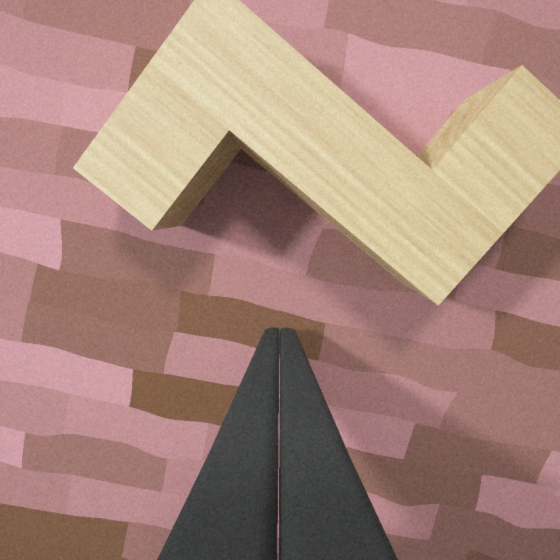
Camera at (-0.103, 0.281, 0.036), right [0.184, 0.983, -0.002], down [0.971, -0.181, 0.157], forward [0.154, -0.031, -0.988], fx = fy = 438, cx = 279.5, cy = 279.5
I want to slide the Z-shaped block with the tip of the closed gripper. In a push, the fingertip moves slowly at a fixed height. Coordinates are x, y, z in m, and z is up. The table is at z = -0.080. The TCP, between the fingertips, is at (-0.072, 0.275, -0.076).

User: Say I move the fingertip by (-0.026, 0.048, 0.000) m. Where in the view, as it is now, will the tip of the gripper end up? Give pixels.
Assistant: (448, 199)

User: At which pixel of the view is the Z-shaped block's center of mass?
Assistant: (324, 158)

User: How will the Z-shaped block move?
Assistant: It slides, and turns counterclockwise by about 25° (seen from above).

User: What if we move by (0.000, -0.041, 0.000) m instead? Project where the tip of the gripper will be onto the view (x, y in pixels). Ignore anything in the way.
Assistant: (129, 361)

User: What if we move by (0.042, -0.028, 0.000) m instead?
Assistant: (208, 495)

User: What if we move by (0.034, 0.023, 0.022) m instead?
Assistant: (407, 489)
